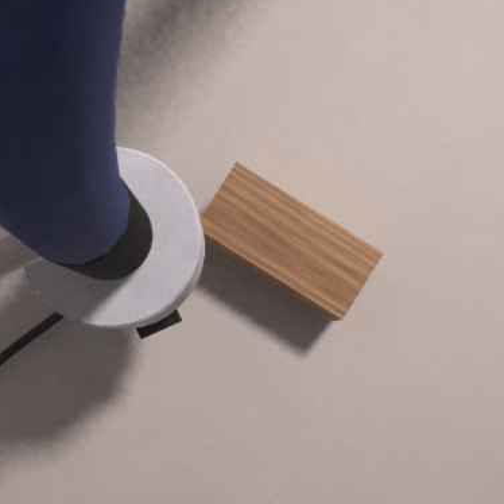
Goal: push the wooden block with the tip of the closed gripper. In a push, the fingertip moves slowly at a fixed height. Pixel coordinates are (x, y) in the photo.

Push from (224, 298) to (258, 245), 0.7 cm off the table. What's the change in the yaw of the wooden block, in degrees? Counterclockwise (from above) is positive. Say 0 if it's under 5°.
-30
